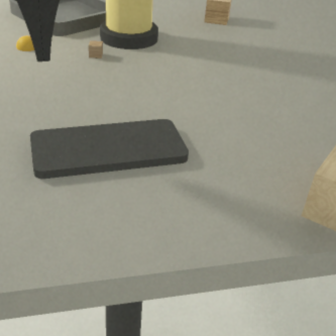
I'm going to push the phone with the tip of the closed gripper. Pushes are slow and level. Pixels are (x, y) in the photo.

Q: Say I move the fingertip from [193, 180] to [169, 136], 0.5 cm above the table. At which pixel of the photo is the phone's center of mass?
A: [108, 146]

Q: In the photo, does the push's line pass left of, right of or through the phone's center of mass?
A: Right of it

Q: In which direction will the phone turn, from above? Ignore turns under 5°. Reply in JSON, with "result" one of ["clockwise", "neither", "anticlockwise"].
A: {"result": "anticlockwise"}
